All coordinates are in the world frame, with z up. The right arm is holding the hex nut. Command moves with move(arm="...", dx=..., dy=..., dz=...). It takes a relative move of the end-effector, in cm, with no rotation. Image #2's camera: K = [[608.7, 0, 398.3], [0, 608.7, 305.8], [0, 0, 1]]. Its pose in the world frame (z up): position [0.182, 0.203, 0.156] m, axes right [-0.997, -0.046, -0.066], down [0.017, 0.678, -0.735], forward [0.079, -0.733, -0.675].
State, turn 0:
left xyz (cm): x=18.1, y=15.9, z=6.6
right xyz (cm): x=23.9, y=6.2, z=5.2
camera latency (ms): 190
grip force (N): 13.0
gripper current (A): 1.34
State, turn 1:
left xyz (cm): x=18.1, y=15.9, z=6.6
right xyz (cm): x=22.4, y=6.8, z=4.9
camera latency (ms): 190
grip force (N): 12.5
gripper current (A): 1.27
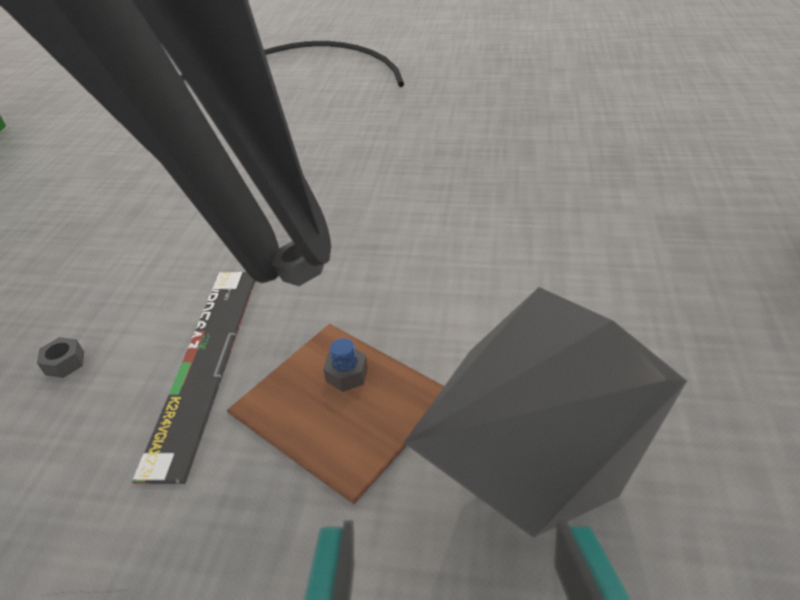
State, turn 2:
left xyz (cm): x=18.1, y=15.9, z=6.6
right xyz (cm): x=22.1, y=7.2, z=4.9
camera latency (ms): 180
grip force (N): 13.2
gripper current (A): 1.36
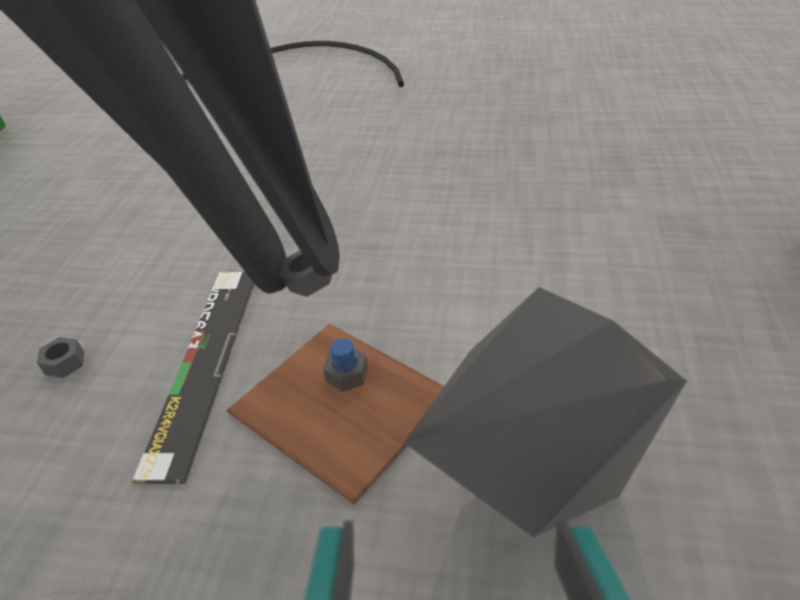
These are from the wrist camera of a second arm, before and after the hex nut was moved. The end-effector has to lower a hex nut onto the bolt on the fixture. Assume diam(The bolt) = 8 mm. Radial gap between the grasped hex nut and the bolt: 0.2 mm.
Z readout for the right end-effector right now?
4.9 cm
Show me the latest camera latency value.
180 ms
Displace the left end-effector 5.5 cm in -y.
move(arm="left", dx=0.0, dy=-5.5, dz=0.0)
